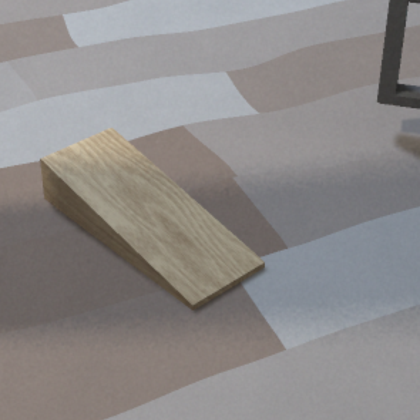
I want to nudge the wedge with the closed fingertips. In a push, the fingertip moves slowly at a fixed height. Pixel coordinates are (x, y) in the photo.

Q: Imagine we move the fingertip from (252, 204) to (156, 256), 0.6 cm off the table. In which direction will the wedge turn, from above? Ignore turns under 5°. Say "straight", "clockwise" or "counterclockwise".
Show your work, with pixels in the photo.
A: In the photo, it goes mostly left.
The center of mass is at (129, 204).
The push's line passes below the center of mass.
Pushing left, below the center of mass, turns it clockwise.
Answer: clockwise
